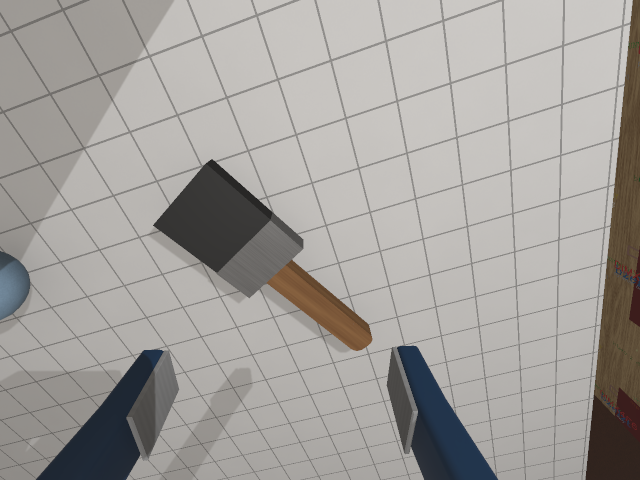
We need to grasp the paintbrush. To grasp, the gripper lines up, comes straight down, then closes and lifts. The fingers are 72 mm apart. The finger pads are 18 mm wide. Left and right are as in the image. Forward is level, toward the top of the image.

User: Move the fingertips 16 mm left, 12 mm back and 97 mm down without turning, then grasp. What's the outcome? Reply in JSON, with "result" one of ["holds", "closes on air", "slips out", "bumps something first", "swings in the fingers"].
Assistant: {"result": "bumps something first"}

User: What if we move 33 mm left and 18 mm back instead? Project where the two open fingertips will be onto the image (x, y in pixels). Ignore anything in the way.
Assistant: (91, 408) and (294, 404)

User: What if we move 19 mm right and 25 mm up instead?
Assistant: (208, 446) and (479, 439)

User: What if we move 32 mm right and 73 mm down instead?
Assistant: (286, 261) and (417, 260)

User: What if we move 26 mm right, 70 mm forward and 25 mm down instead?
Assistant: (245, 141) and (473, 142)

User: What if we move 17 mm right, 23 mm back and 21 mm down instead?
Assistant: (244, 368) and (411, 365)

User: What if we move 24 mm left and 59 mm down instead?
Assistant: (173, 276) and (316, 275)

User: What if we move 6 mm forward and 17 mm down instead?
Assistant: (189, 321) and (380, 319)
